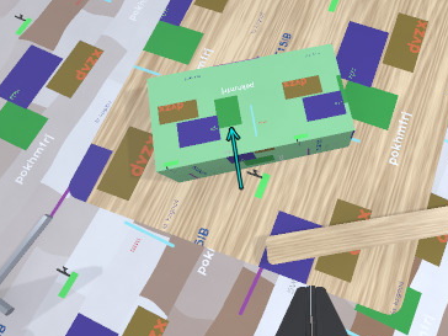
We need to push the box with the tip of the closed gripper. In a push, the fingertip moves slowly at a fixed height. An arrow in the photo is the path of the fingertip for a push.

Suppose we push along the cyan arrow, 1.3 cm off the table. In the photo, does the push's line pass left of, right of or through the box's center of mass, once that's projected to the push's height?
Left of it

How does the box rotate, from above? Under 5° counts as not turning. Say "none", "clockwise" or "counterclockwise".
clockwise
